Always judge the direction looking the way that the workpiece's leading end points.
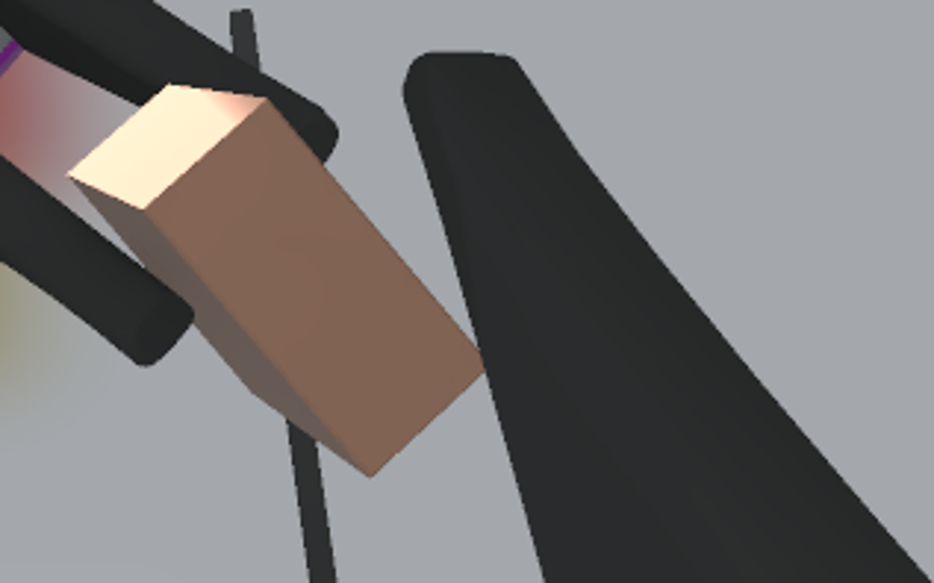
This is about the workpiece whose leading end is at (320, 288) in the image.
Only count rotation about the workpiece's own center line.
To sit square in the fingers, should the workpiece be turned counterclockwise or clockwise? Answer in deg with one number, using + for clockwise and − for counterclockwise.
8
